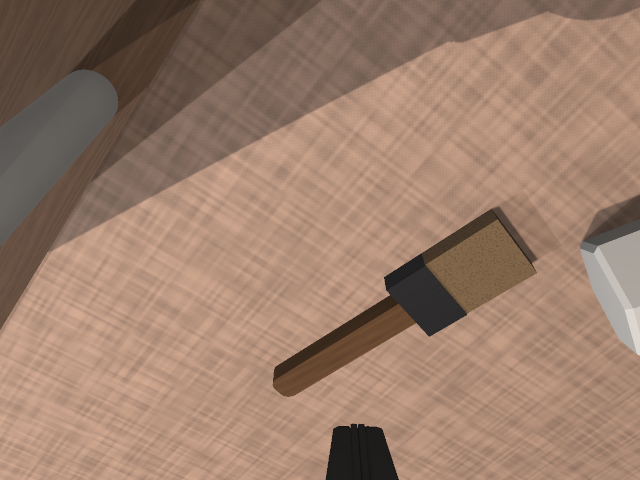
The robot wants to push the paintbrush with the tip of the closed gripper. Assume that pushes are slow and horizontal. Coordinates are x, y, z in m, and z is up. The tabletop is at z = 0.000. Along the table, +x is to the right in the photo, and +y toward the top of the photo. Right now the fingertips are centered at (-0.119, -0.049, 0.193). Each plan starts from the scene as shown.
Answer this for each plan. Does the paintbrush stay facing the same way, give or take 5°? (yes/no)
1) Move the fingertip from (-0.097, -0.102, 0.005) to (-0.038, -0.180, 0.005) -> no
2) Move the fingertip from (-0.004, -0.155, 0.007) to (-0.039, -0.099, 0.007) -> no
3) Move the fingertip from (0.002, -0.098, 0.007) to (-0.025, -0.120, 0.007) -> yes
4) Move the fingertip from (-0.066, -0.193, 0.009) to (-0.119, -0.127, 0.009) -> no
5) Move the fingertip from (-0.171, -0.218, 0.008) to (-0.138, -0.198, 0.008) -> yes
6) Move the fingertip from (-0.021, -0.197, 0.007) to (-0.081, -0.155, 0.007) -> yes
